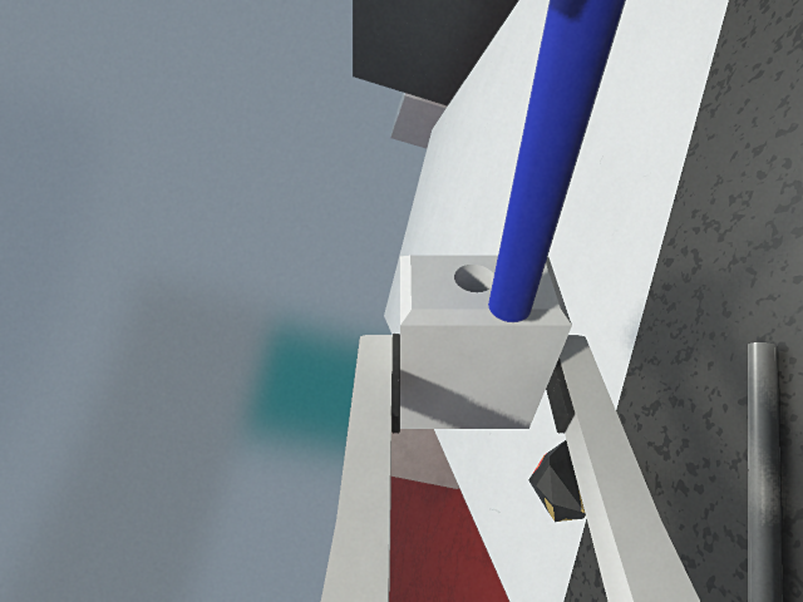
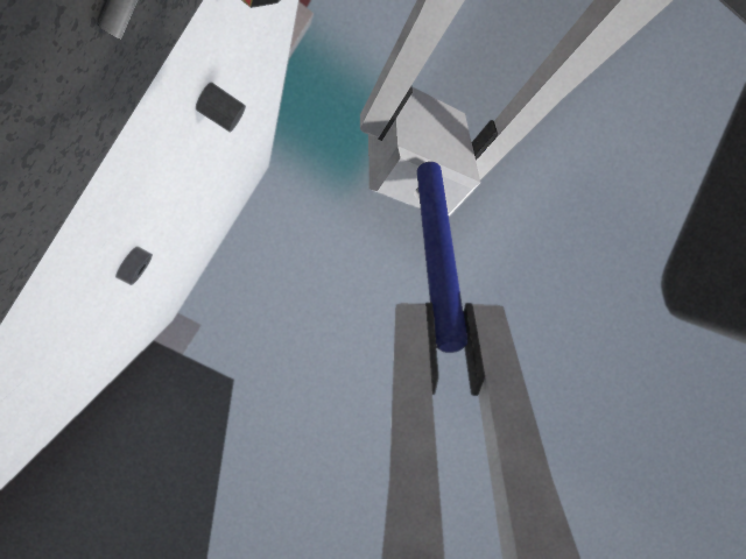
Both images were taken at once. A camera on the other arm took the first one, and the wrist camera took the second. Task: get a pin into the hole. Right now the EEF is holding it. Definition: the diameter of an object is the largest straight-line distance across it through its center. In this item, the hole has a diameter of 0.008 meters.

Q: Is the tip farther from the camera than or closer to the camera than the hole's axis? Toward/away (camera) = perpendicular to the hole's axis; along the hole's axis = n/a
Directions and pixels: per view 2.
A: Closer

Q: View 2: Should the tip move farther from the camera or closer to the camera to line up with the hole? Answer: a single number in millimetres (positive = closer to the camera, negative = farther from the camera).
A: -10

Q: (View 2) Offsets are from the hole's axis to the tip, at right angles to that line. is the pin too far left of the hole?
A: no

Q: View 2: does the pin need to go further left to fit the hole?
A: yes

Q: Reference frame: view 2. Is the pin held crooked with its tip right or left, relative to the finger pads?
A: Left

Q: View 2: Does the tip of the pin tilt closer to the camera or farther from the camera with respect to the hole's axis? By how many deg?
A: 0 degrees

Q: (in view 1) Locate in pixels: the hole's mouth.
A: (474, 278)

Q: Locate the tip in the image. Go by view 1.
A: (508, 310)

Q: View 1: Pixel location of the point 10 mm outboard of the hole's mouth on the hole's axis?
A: (481, 237)

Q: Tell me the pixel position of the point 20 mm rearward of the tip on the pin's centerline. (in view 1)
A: (531, 220)

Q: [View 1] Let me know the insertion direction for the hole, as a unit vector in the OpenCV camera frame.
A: [0.00, 0.69, 0.72]

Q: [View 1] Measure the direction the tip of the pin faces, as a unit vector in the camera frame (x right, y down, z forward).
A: [0.00, 0.69, 0.72]

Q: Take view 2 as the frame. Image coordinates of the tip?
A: (428, 169)

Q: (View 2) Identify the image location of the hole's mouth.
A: (426, 192)

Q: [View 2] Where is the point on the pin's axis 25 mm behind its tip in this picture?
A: (436, 229)

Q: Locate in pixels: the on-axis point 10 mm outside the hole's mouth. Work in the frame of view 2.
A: (429, 214)

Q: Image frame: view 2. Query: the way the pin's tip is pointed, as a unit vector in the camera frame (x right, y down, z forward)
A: [-0.01, -0.81, 0.58]

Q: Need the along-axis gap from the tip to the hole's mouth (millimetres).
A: 0

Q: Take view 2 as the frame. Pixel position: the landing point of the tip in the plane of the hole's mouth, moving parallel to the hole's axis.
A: (428, 168)

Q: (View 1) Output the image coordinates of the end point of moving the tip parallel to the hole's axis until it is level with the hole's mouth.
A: (508, 311)

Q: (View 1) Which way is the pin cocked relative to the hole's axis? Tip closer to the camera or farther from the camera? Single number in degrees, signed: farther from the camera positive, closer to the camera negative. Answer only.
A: 0
